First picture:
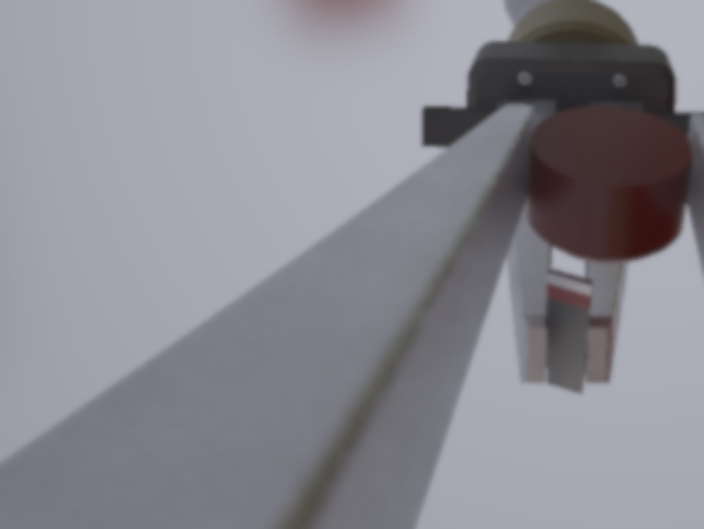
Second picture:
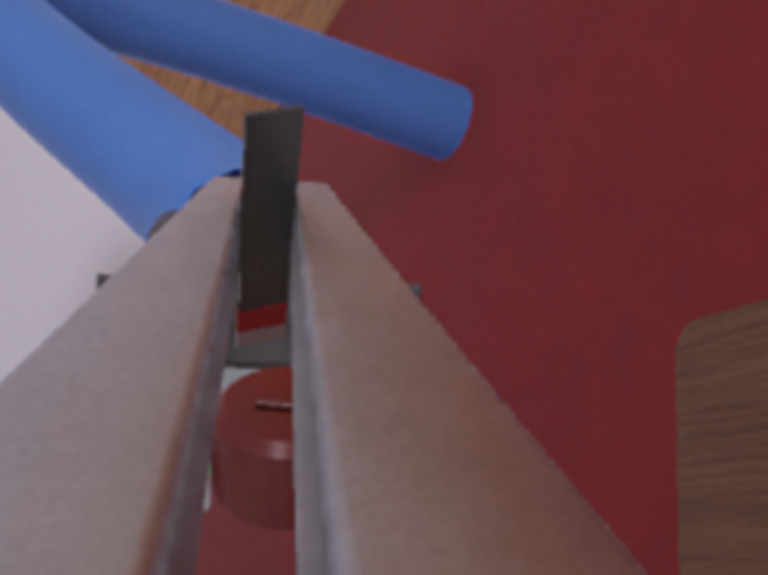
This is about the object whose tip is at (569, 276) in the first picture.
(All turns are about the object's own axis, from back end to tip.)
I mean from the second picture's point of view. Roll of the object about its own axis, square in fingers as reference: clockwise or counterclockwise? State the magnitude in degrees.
Counterclockwise, 16.6 degrees
